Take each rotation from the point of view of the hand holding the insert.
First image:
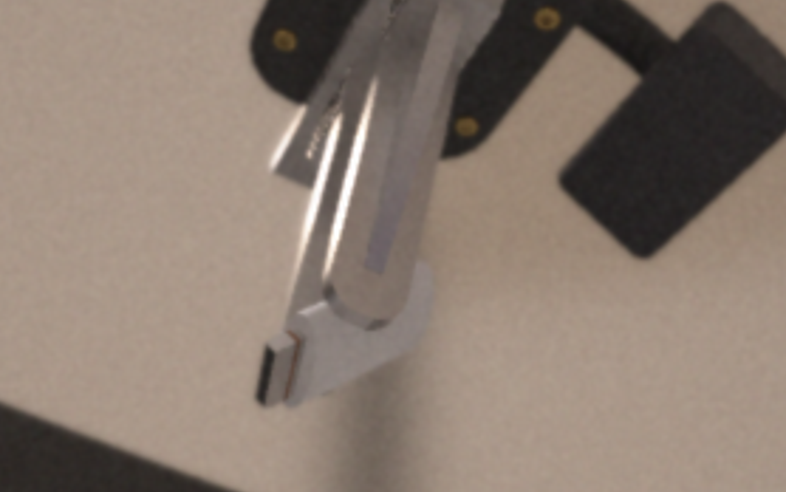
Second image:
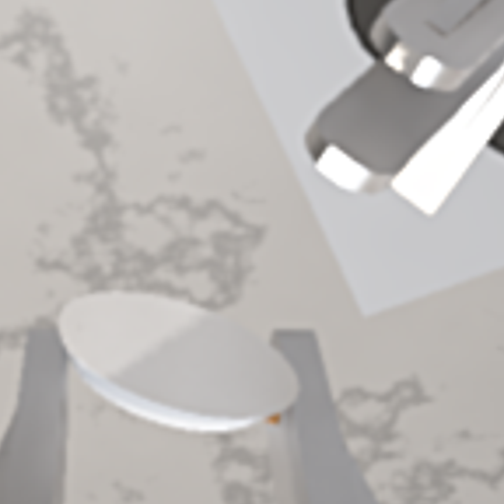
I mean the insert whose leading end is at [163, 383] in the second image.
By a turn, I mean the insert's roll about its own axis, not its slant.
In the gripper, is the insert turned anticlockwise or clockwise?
Clockwise
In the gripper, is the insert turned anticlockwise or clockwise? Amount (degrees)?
18.7° clockwise
